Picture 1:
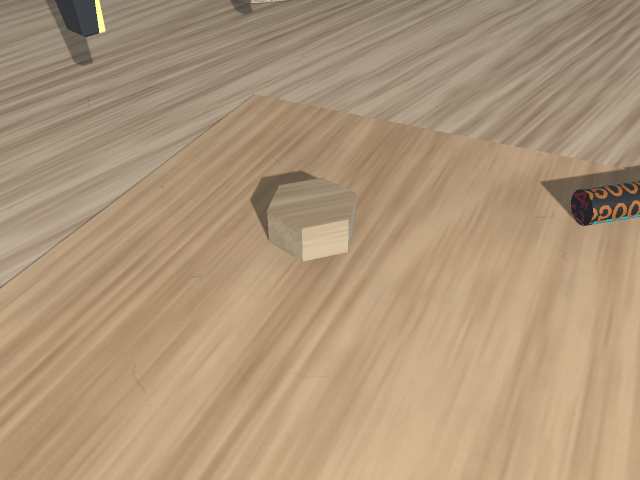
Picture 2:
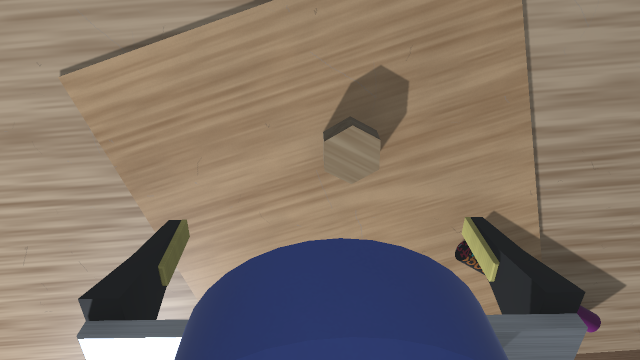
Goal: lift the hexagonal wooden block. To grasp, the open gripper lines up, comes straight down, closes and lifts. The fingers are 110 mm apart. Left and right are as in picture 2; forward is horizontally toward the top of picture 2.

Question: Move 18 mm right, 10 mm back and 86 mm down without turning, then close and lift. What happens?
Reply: The fingers miss it, and close on air.

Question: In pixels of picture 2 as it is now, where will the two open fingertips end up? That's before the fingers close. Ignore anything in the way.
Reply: [258, 159] and [441, 158]

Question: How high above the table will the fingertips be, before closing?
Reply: 20 mm

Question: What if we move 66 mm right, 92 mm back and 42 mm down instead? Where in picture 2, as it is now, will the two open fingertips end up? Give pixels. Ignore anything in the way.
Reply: [341, 313] and [522, 310]

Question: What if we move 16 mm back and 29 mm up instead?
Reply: [174, 312] and [482, 307]
